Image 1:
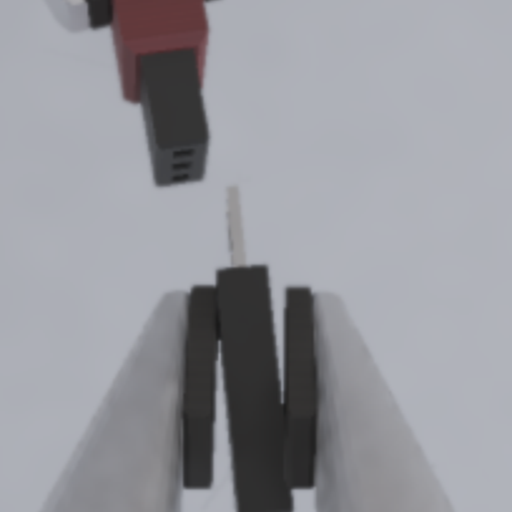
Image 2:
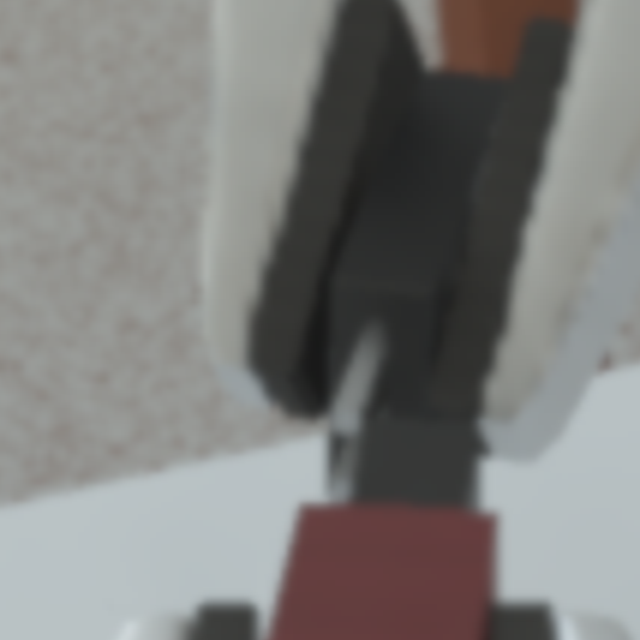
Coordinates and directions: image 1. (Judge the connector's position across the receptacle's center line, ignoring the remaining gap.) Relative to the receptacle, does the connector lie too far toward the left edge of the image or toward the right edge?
It lies too far toward the right edge.
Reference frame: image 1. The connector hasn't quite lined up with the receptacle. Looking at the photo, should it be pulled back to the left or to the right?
It should be pulled back to the left.
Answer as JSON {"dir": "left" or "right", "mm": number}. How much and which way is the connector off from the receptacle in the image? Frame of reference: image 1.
{"dir": "right", "mm": 3.8}
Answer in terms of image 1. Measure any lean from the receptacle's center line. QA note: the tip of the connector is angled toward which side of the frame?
Right
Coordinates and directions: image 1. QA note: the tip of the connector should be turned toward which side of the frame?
Left
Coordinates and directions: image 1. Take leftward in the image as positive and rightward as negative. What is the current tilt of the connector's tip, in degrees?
-4°
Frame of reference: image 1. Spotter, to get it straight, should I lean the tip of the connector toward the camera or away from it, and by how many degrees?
Toward the camera, 3°
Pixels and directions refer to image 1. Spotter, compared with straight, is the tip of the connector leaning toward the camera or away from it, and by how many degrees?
Away from the camera, 3°
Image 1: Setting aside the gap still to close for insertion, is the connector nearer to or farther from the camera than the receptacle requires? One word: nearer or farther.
farther
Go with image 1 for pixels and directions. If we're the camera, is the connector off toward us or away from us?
away from us
